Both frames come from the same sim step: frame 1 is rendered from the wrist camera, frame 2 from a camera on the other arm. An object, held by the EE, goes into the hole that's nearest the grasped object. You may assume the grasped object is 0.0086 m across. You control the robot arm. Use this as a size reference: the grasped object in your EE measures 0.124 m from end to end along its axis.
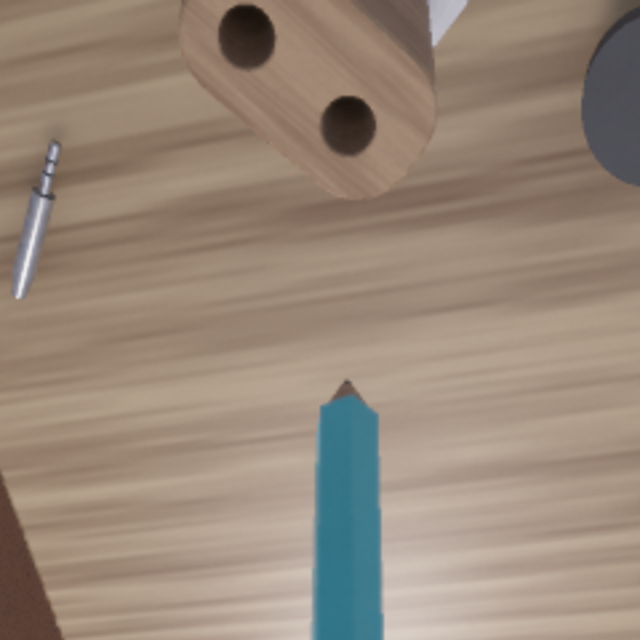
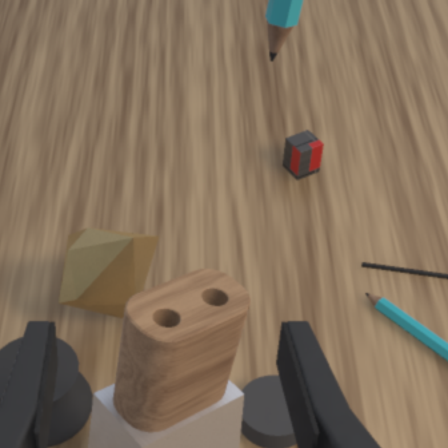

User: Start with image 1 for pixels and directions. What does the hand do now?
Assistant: It's lined up and straight, so push it straight in.
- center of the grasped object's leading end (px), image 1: (346, 382)
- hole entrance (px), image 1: (348, 126)
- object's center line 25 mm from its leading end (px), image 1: (346, 490)
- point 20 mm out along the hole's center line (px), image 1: (348, 178)
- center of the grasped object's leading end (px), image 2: (271, 60)
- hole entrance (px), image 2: (214, 296)
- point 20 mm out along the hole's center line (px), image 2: (226, 249)
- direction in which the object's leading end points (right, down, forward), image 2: [-0.10, 0.69, 0.71]
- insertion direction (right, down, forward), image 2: [-0.11, 0.69, 0.71]
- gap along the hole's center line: 82.1 mm
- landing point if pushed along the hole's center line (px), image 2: (214, 296)
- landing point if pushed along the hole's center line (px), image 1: (346, 126)
